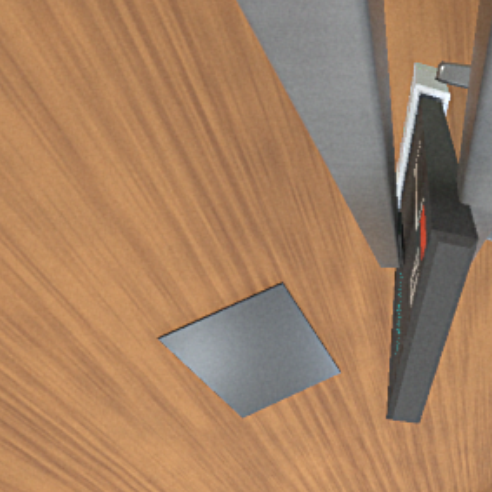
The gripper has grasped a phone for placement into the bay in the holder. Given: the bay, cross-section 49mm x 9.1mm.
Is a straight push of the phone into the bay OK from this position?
Yes. It's lined up and straight, so push it straight in.
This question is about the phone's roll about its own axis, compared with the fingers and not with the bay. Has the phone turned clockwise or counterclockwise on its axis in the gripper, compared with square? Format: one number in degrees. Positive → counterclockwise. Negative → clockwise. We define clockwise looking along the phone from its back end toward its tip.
-11
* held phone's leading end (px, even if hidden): x=418, y=164
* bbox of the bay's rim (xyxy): [397, 92, 442, 220]
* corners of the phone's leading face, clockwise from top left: x=423, y=101, x=437, y=105, x=413, y=218, x=401, y=216
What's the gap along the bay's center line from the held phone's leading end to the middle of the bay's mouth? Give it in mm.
Can't tell exactly from this far: roughly 0 to 20 mm. A closer look would settle it.
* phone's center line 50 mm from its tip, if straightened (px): x=419, y=209
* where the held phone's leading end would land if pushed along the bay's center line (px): x=418, y=162
